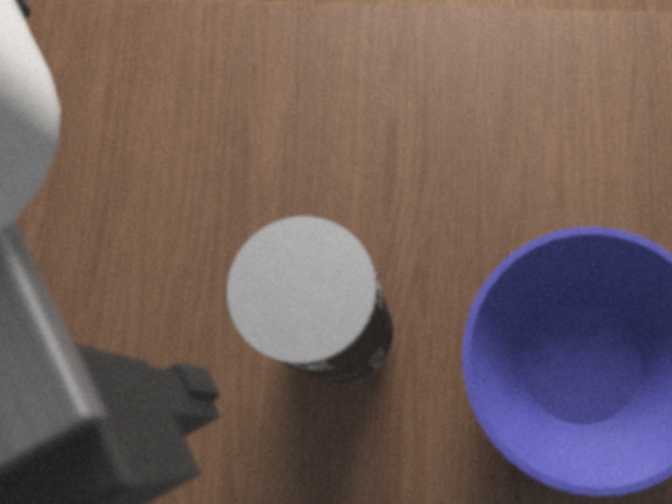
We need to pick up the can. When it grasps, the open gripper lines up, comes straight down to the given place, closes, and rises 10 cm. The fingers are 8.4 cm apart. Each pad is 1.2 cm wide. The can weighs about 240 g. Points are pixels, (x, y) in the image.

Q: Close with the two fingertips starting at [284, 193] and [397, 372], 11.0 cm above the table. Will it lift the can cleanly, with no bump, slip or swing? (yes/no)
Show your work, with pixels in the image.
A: Way in: clear.
The fingers overlap it by 2.4 cm from their tips.
Width at the pads: 5.0 cm
Once gripped, the pads press on it about 15° from head-on.
Weight: about 240 g
Center of mass: [325, 314], 1.3 cm horizontally from the middle of where it's gripped
The pads can hold that.
Answer: yes
